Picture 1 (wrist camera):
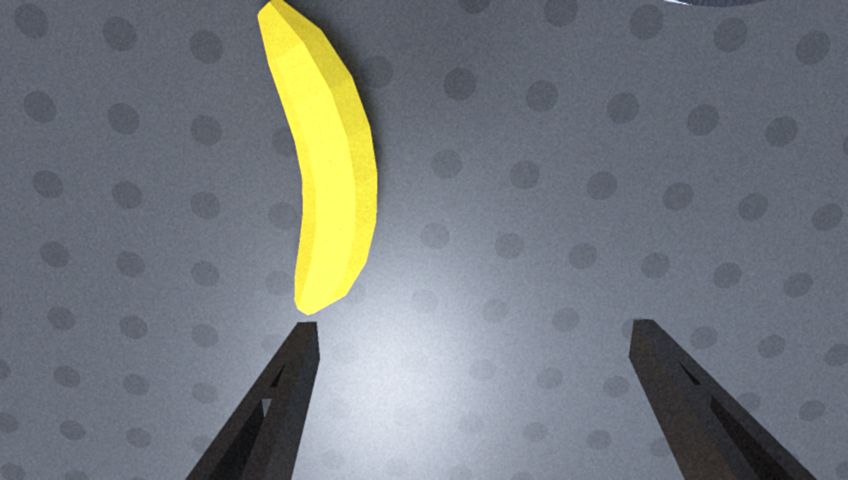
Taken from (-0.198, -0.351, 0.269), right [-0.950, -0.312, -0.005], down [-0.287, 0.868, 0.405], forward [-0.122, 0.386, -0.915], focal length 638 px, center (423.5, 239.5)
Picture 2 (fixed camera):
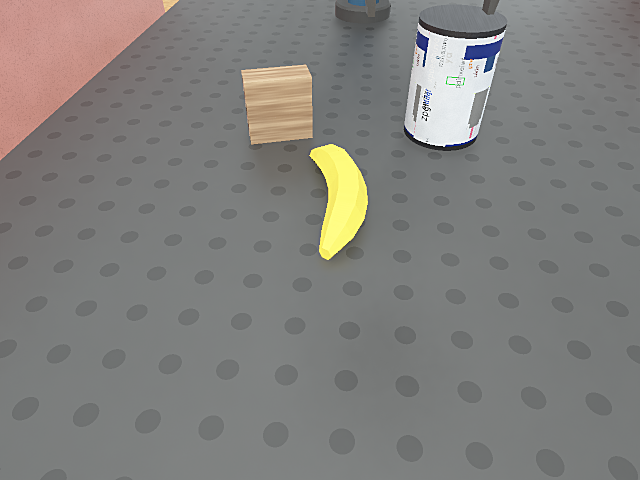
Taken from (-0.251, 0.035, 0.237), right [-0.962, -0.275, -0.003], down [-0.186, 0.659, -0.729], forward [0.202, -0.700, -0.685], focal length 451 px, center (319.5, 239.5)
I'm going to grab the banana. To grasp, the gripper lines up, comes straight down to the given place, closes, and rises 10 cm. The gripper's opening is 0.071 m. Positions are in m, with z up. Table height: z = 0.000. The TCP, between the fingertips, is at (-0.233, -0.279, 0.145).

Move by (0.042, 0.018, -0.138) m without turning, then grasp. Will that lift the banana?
Yes

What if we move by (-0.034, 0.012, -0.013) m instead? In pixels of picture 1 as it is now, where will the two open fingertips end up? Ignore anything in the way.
(439, 384) and (713, 383)

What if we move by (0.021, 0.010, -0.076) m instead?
(286, 225) and (496, 224)

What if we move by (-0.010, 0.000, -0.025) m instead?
(369, 299) and (637, 297)
